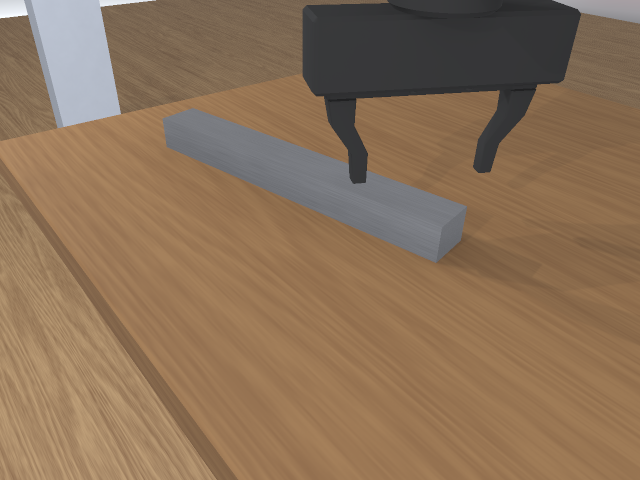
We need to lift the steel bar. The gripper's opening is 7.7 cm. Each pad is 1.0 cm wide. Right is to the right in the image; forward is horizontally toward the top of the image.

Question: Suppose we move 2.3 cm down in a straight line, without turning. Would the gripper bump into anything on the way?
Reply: Yes
